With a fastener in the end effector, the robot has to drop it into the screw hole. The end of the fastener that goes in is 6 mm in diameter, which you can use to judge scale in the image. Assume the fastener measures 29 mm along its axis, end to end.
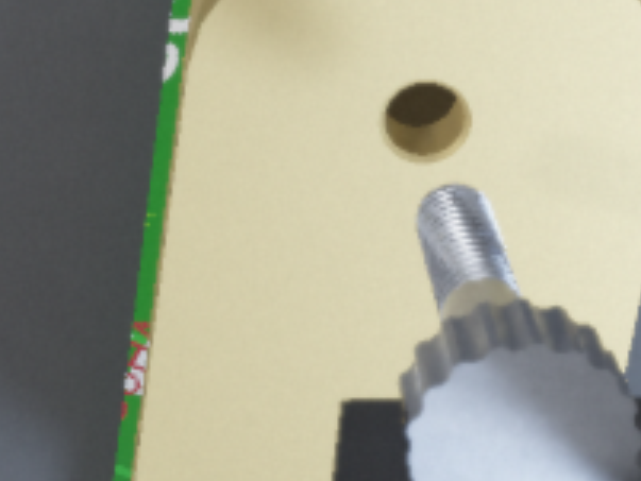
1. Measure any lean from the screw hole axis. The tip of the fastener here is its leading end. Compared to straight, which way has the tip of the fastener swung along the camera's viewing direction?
Away from the camera
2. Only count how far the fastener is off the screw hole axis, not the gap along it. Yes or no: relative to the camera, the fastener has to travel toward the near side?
Yes
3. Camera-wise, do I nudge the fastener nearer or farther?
nearer
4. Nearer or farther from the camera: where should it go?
nearer
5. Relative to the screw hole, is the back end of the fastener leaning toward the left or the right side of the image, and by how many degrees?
Toward the right side, 2 degrees
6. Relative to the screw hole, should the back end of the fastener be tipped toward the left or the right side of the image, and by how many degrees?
Toward the left side, 2 degrees
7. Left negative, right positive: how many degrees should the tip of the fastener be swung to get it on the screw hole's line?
2°
